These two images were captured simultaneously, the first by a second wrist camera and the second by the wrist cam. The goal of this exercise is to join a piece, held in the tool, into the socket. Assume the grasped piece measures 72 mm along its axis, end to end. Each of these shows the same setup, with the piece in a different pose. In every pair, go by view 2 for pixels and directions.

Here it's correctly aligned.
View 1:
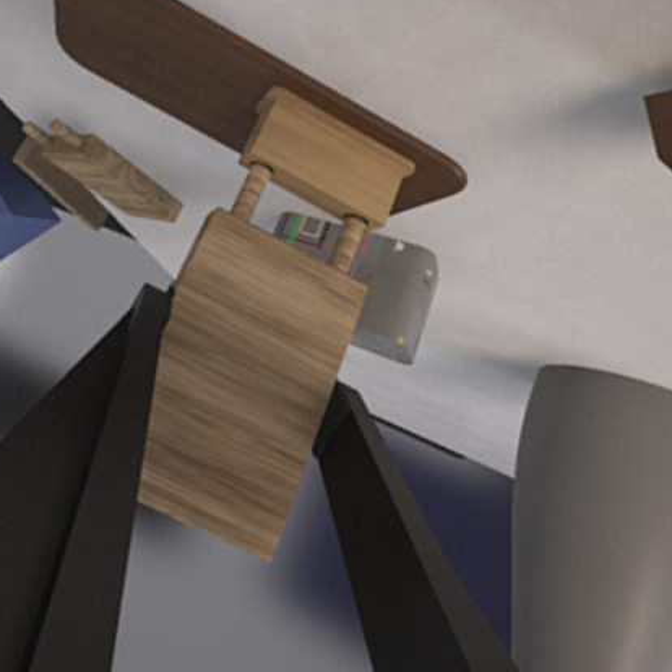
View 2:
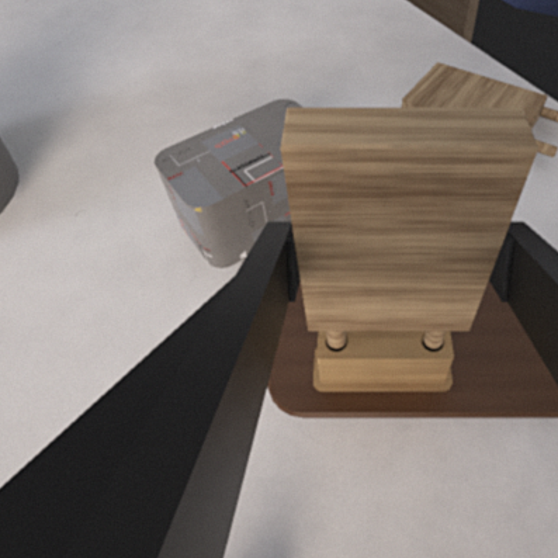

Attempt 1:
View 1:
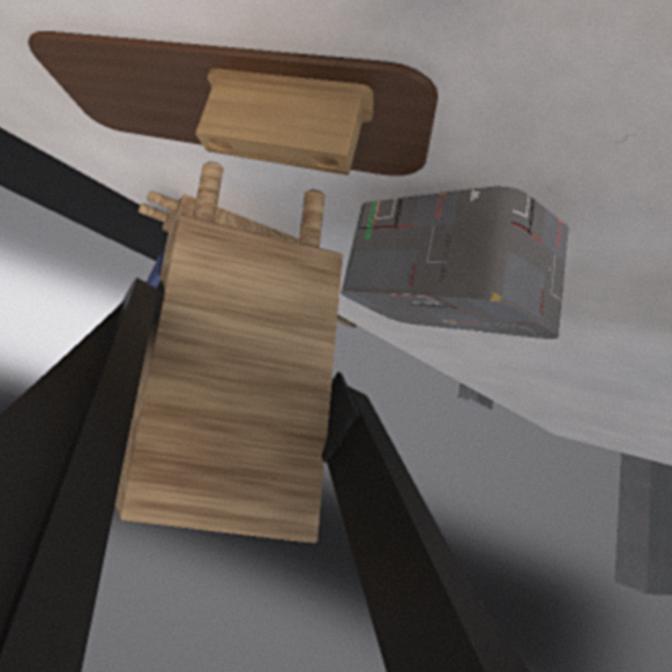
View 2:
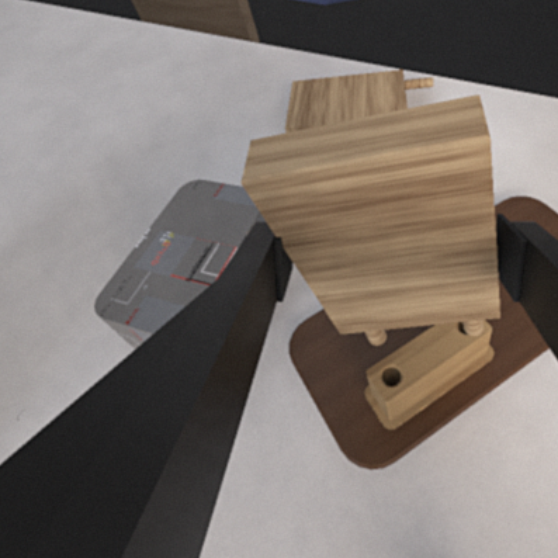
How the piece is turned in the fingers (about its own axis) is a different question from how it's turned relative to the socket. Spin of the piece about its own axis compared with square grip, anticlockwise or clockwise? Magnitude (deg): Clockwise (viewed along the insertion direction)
Clockwise, 1 deg
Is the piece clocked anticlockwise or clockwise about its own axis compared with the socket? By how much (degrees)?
Clockwise, 33 deg
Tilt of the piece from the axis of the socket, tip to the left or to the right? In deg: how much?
Right, 8 deg
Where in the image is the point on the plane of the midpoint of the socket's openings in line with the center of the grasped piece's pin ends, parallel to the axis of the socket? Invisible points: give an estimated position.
(425, 342)

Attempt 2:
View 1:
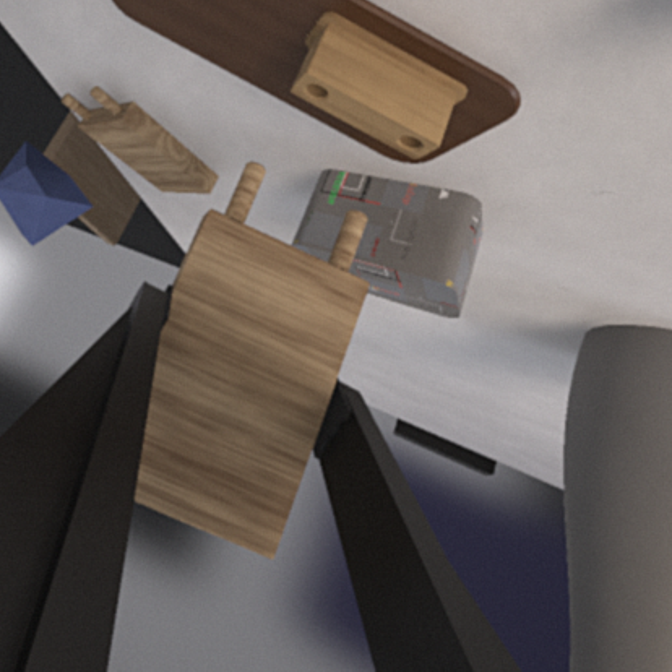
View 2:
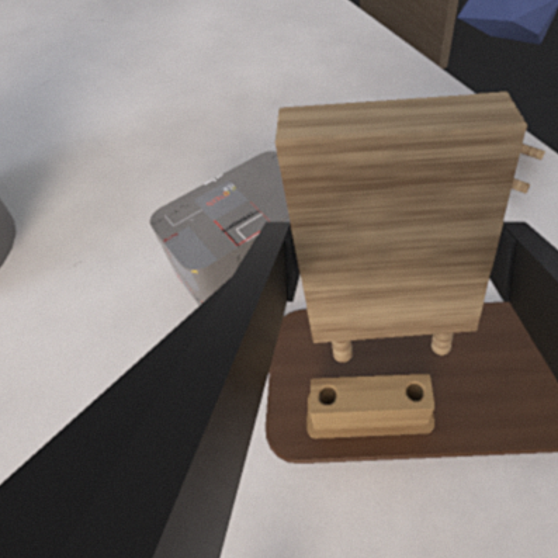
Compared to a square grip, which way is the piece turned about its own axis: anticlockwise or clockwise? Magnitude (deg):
Anticlockwise, 3 deg
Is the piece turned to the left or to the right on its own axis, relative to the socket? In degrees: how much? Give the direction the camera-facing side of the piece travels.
Right, 1 deg
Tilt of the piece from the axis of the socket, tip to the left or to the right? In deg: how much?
Right, 3 deg
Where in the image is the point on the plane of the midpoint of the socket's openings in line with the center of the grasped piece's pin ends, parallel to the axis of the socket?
(387, 382)

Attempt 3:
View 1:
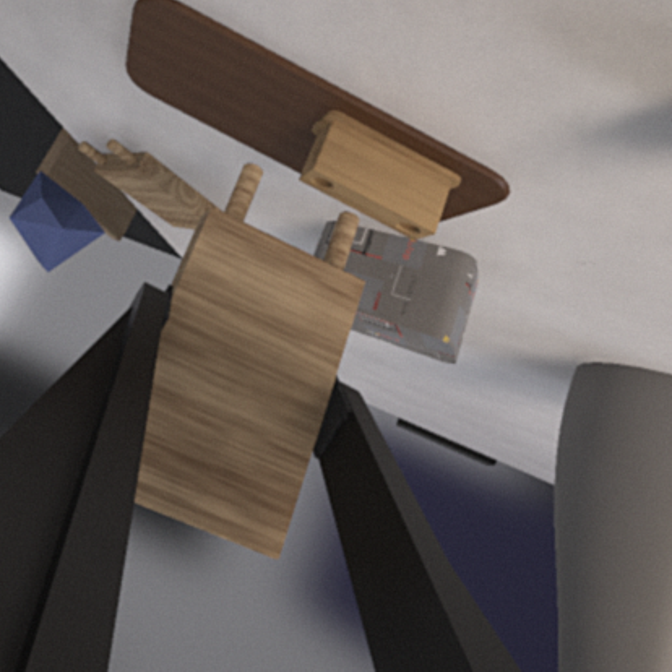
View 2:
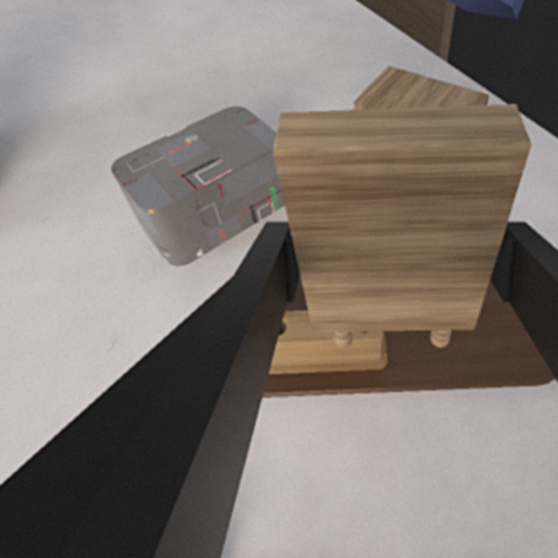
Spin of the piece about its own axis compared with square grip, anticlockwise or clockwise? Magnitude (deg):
0 deg
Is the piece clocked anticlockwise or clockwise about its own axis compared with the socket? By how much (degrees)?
Clockwise, 2 deg
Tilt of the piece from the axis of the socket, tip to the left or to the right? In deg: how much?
Right, 2 deg
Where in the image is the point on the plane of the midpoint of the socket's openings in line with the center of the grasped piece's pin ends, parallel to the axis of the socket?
(389, 354)

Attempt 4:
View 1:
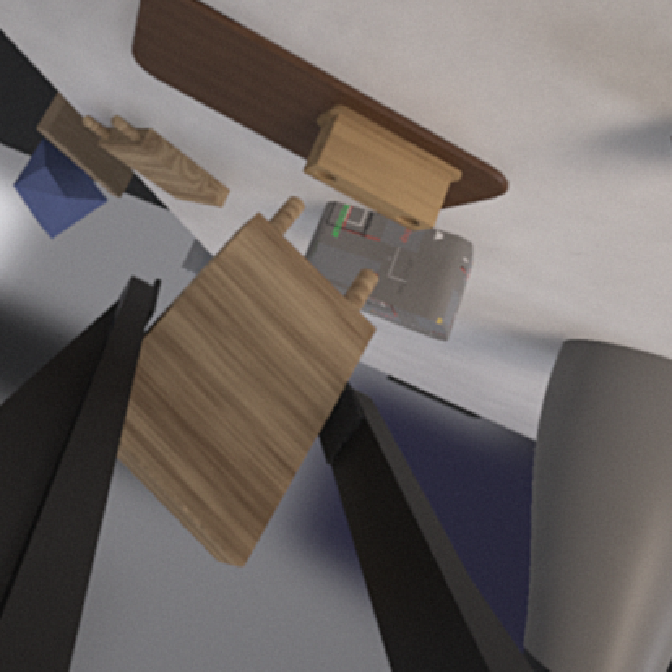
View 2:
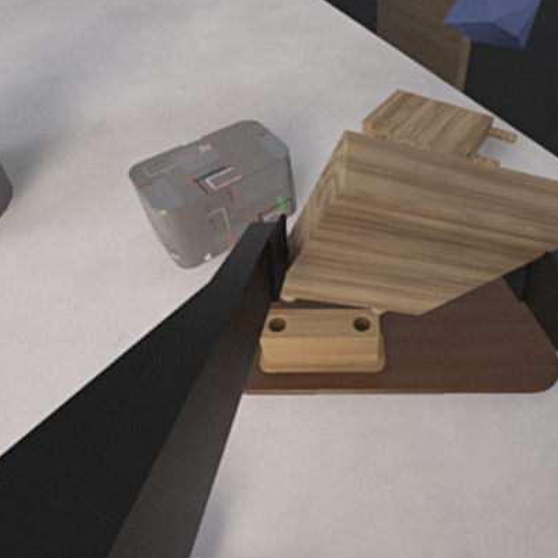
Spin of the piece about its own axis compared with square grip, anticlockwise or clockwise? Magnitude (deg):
Clockwise, 3 deg
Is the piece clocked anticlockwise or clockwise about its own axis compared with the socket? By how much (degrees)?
0 deg
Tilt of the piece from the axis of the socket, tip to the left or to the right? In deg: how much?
Left, 16 deg
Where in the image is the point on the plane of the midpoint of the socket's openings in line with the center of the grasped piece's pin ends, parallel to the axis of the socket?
(336, 328)

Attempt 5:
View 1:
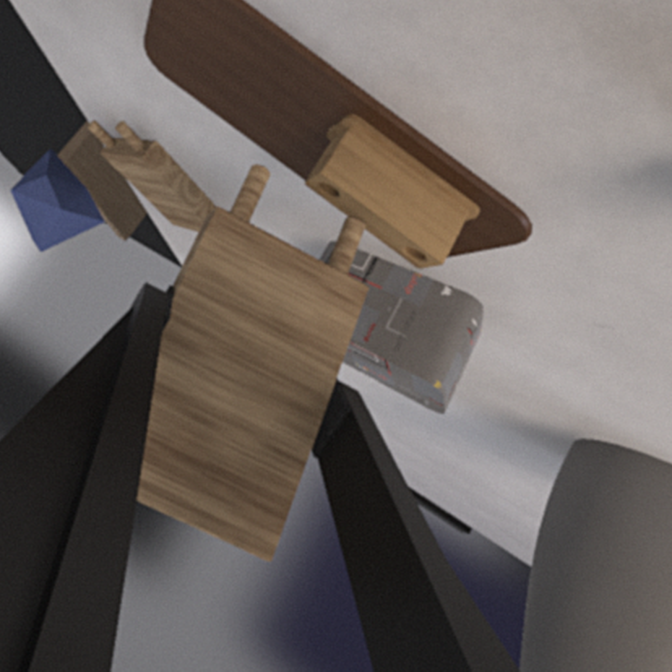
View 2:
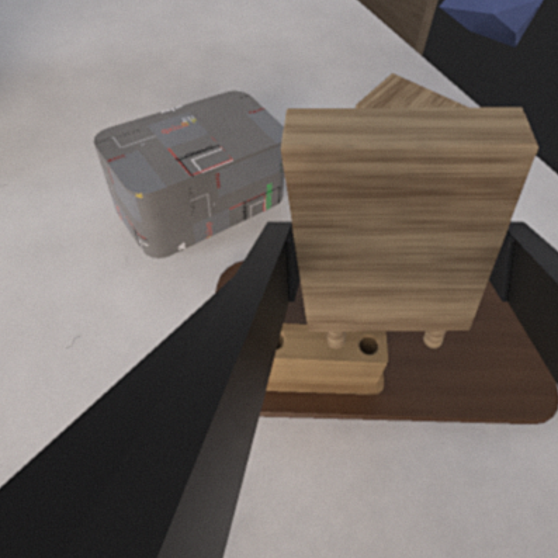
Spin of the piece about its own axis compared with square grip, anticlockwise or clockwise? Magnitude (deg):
Anticlockwise, 1 deg
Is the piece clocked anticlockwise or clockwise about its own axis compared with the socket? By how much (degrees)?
Clockwise, 1 deg
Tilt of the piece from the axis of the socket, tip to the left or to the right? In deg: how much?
Right, 8 deg
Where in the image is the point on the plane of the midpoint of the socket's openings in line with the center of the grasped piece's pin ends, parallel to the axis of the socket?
(381, 347)
